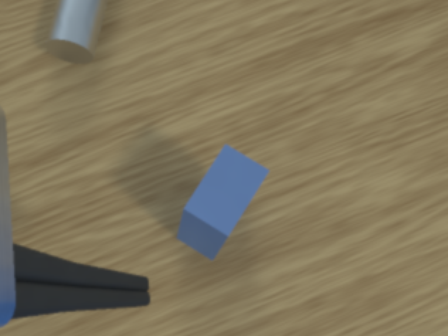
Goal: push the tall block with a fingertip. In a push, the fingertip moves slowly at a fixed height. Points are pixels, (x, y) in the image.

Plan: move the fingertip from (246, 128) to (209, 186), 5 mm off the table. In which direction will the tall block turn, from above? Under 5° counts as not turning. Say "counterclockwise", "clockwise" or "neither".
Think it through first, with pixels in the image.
In the image, it goes mostly down.
The center of mass is at (218, 207). Projected to the push's height, it's at (212, 221).
The push's line passes left of the center of mass.
Pushing down, left of the center of mass, turns it counterclockwise.
Answer: counterclockwise
